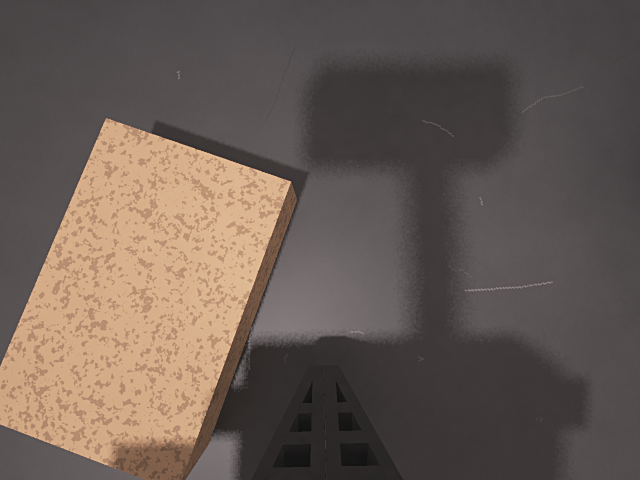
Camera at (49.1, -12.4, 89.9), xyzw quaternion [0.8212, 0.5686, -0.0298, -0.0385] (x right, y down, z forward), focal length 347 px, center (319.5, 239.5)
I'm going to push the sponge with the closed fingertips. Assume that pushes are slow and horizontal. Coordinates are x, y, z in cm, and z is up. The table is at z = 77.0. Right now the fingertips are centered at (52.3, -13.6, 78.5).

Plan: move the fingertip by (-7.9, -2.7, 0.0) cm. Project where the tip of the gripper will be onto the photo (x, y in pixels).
(166, 185)

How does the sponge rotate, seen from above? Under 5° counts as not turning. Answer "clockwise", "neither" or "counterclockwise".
counterclockwise
